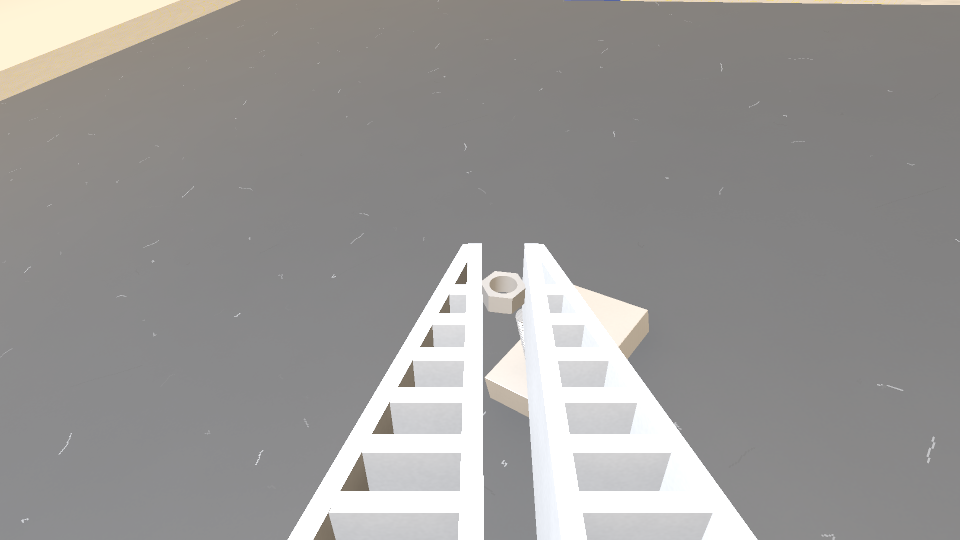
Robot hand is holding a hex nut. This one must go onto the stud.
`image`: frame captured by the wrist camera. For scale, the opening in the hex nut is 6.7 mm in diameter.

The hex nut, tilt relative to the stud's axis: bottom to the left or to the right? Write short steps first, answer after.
Bottom at (502, 300)
10 mm back along its center line: (503, 268)
If it were straight, that would be at (495, 268)
The difference has a component of 8.5 px to the right
At about 4.29 px/mm, that's 8.5 / 4.29 = 2.0 mm
Its top leans asin(2.0 / 10) = 12° that way, so its bottom points to the left
=> Left
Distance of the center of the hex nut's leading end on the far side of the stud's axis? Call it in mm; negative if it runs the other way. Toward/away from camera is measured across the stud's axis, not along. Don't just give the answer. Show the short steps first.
Bottom at (502, 300), stud at (526, 313)
Gap along the axis ≈ 8.9 mm
Pushed straight on, it lands at (509, 327)
Its miss has a component of 9.1 px nearer to the camera
Scale that way ≈ 2.67 px/mm
Offset = 9.1 / 2.67 = 3.4 mm
=> -3.4
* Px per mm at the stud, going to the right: 3.9
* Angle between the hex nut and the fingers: 90 deg
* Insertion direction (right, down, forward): [0.20, 0.77, 0.60]
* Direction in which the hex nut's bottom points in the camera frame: [0.00, 0.79, 0.61]
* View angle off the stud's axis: 48 deg
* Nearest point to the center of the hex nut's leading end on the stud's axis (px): (521, 287)
